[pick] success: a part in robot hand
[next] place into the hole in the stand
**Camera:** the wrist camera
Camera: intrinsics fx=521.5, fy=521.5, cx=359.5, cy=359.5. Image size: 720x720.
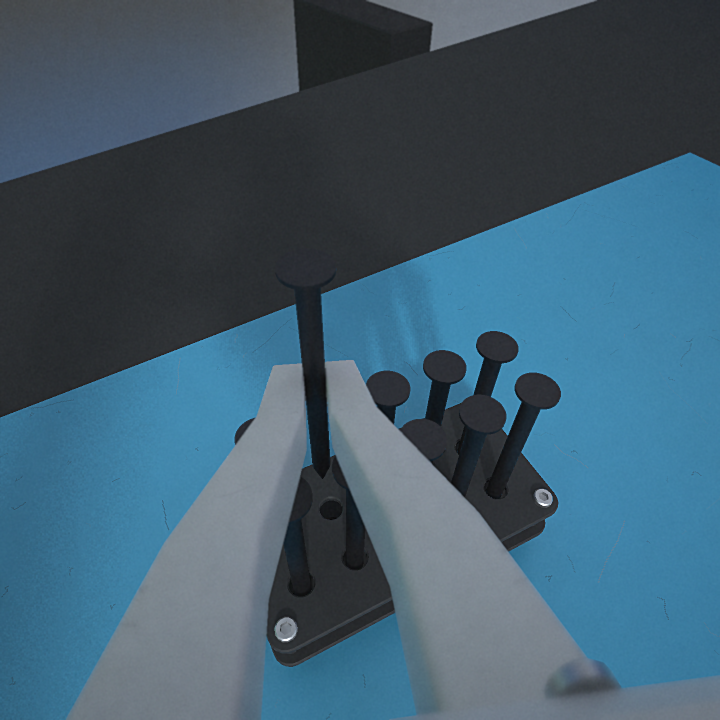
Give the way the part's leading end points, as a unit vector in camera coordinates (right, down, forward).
[-0.01, 0.67, 0.74]
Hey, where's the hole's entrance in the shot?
(331,508)
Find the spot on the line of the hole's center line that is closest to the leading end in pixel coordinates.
(329,485)
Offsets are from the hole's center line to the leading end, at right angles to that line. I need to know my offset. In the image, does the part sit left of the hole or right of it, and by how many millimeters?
Left of it, 2 mm
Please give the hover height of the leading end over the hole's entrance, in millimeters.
15 mm
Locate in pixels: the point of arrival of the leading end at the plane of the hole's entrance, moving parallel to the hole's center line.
(324,501)
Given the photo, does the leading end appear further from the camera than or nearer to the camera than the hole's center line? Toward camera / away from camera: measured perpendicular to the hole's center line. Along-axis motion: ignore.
further
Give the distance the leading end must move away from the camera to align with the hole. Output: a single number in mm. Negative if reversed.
-3
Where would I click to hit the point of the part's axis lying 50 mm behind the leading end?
(314,371)
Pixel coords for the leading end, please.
(322,477)
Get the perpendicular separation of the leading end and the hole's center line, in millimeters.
3 mm
